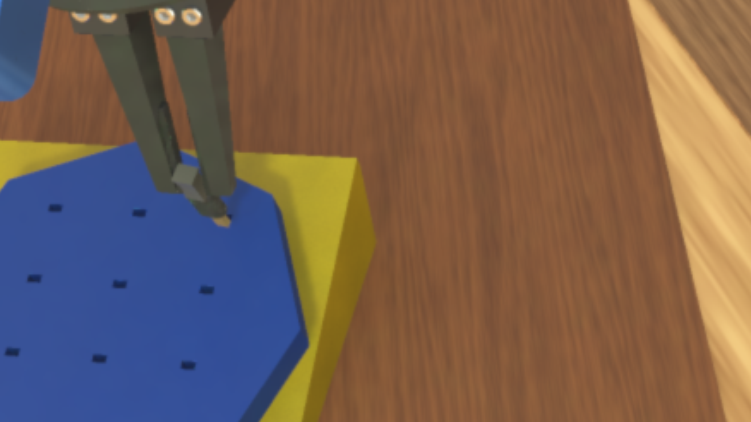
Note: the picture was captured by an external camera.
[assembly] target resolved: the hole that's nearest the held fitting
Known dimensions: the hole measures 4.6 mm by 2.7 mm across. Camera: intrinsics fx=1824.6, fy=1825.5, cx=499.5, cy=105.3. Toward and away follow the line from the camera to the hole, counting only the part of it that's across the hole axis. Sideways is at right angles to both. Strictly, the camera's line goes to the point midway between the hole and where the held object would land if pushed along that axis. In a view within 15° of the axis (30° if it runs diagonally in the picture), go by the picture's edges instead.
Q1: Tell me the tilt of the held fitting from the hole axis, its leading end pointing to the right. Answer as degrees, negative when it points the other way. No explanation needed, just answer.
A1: 3.6

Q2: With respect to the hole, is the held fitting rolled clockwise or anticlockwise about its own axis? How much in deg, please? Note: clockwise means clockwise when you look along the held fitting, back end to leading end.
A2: Unclear from this view: probably between 26.0 degrees clockwise and 12.0 degrees anticlockwise. I'd look again from closer, or from another side.

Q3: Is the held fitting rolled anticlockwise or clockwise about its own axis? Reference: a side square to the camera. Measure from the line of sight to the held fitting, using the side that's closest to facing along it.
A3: Anticlockwise

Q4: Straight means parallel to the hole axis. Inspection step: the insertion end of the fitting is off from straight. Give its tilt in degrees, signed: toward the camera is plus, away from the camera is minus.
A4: -2.1°

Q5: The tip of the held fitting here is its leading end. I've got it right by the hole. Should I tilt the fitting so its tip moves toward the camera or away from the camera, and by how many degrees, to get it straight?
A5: Tip toward the camera, 2.1°

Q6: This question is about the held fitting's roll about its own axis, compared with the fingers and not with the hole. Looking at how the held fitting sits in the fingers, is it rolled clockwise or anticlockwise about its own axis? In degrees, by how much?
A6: Can't tell exactly from this view: probably between 37.0 degrees clockwise and 2.0 degrees anticlockwise. I'd look again from closer, or from another side.

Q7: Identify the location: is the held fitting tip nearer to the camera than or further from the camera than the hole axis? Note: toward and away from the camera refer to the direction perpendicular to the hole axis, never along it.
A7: Nearer

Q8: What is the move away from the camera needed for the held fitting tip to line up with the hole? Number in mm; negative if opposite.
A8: 4.6
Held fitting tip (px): (224, 223)
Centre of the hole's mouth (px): (224, 217)
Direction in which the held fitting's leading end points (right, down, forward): [0.19, 0.46, 0.87]
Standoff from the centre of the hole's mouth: 4.5 mm
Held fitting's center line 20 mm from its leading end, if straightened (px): (205, 193)
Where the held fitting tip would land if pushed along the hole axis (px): (228, 229)
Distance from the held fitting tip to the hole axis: 4.8 mm
